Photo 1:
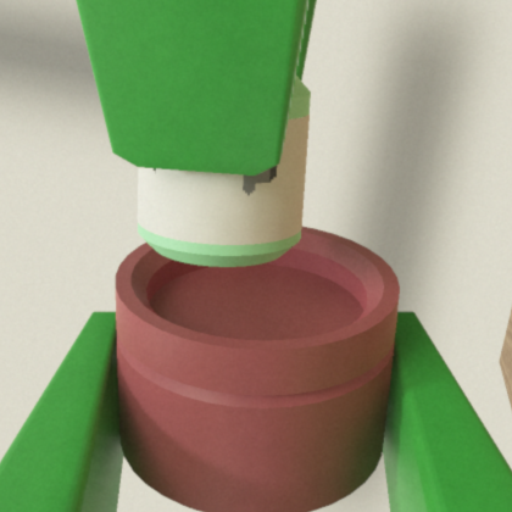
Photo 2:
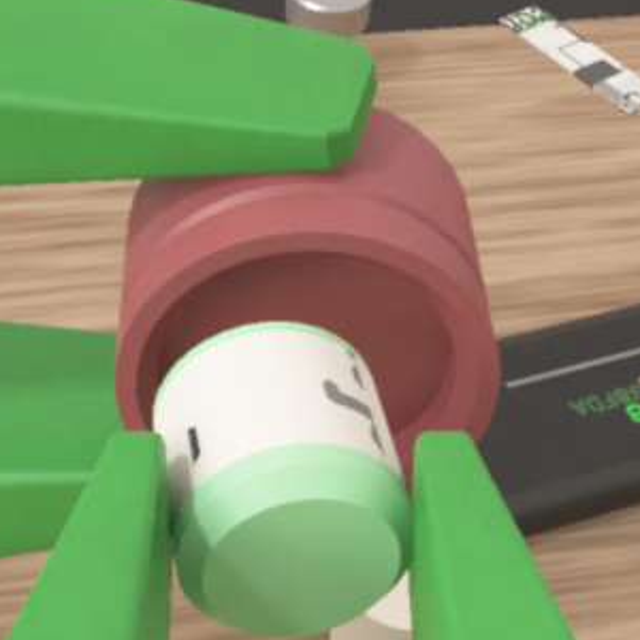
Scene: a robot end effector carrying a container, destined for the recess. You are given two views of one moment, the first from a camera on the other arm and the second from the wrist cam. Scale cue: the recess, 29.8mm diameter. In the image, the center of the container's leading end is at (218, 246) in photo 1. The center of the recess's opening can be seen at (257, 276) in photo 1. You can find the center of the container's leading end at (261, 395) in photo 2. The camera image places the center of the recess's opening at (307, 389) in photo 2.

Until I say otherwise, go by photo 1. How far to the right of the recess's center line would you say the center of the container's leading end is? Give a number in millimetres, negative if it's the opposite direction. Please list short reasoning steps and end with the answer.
Leading end at (218, 246), recess at (257, 276)
Gap along the axis ≈ 6.1 mm
Pushed straight in, it lands at (218, 288)
Its miss has a component of 39.1 px to the left
Scale that way ≈ 7.55 px/mm
Offset = 39.1 / 7.55 = 5.2 mm
Answer: -5.2

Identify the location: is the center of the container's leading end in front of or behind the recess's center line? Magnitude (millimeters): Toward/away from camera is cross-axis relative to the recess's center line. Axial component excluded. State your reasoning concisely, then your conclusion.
Photo 1: leading end at (218, 246), recess at (257, 276)
Photo 2: leading end at (261, 395), recess at (307, 389)
Let g be the gap along the axis, d the offset away from photo 1's camera, and s the offset to the right in photo 1
s ≈ -5.2 mm
In photo 1 it looks 3.6 mm out along the axis: 0.9 g + 0.44 d + 0.01 s = 3.6
In photo 2 it looks -4.3 mm across the axis (right is positive): 1.0 d + 0.08 s = -4.3
Solving: g = 6.0 mm, d = -3.9 mm
Answer: in front, 3.9 mm

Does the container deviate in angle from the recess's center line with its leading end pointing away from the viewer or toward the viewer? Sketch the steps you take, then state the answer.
Leading end at (218, 246)
10 mm back along its center line: (222, 169)
If it were straight, that would be at (220, 172)
The difference has a component of 3.7 px away from the viewer
At about 2.74 px/mm, that's 3.7 / 2.74 = 1.4 mm
Its tail end leans asin(1.4 / 10) = 8° that way, so its leading end points toward the viewer
Answer: toward
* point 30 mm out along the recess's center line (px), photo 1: (265, 55)
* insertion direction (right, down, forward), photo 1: [-0.03, 0.92, 0.39]
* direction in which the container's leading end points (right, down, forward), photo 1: [-0.05, 0.96, 0.26]
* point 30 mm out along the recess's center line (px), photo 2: (320, 623)
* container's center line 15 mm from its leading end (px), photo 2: (287, 508)
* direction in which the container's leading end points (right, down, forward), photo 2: [-0.15, -0.63, 0.76]
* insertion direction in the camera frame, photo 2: [-0.01, -0.64, 0.77]
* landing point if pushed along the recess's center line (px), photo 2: (260, 353)
